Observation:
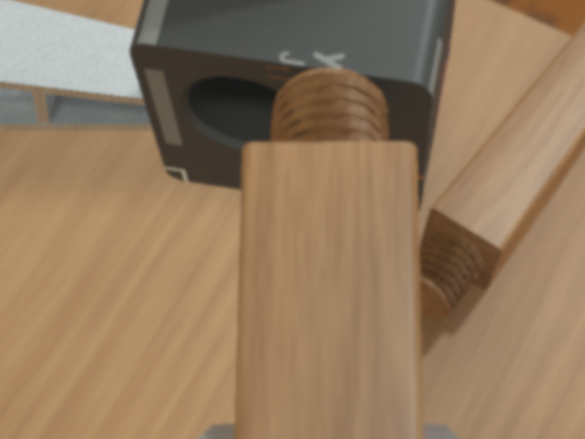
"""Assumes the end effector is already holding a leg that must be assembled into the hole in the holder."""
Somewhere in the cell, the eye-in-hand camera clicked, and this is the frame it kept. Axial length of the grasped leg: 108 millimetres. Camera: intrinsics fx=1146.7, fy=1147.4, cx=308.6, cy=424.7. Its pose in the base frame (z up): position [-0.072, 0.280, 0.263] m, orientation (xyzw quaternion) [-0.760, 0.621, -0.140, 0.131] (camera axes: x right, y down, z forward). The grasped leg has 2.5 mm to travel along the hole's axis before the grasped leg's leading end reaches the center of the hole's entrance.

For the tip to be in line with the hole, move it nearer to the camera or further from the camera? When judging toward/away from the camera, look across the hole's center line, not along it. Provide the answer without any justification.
Further
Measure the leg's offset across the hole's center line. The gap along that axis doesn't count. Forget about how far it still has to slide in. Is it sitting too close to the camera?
Yes
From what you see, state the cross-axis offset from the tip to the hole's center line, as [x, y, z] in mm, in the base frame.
[0.8, 12.7, -9.4]
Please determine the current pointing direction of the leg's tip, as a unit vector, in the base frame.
[0.97, 0.16, -0.19]
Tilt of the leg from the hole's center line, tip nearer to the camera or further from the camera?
Further
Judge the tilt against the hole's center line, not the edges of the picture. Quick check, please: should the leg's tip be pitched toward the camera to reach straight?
Yes
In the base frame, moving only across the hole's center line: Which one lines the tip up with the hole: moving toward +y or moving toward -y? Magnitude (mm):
+y, 12.7 mm
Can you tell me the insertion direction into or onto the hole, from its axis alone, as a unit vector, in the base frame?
[1.00, 0.00, 0.08]
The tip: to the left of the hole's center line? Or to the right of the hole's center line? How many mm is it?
Right, 11.5 mm
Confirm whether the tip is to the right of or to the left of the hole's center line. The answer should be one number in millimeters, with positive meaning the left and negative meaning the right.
-11.5
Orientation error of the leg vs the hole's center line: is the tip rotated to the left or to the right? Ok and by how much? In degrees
Left, 8°
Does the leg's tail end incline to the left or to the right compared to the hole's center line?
Right
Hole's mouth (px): (243, 116)
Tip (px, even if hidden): (329, 111)
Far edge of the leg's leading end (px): (321, 150)
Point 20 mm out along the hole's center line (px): (213, 239)
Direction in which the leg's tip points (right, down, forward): [0.01, -0.84, 0.55]
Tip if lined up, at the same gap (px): (240, 131)
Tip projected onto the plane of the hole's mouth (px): (332, 95)
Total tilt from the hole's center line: 19°
